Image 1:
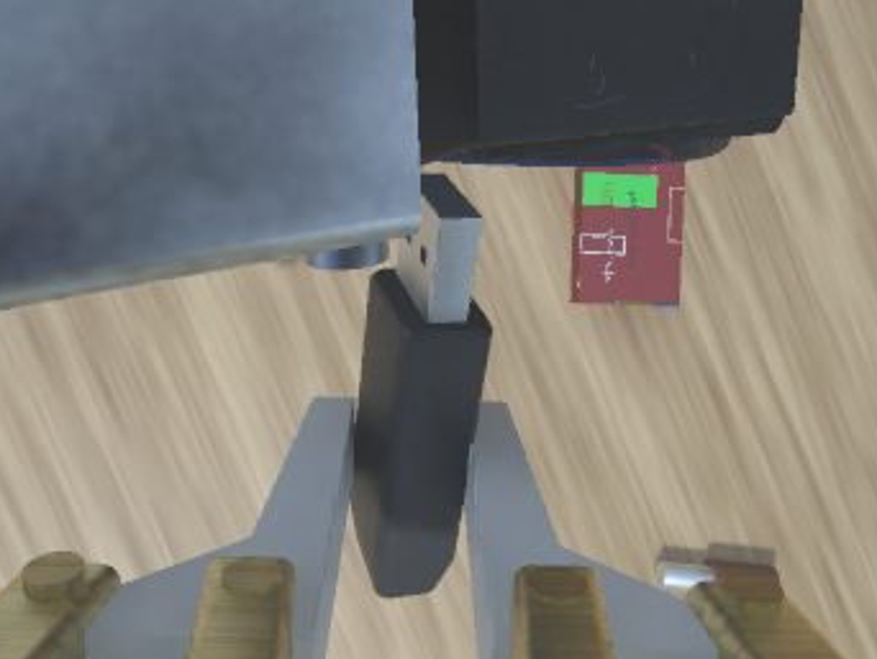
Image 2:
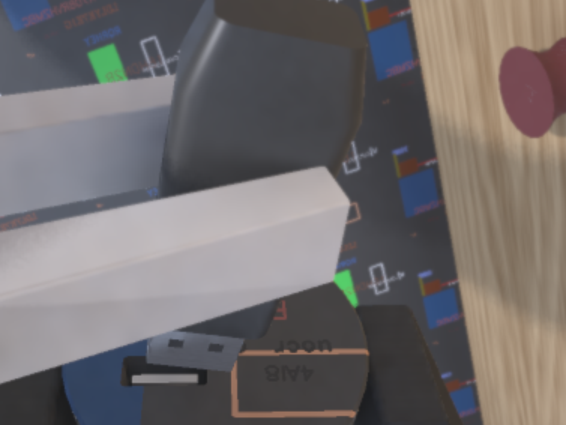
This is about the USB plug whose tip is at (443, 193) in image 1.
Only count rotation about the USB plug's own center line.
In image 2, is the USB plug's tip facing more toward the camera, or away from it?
Away
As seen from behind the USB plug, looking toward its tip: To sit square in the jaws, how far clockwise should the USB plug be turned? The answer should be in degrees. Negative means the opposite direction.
-17
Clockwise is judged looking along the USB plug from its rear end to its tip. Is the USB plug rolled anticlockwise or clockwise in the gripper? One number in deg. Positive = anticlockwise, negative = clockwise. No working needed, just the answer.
-17
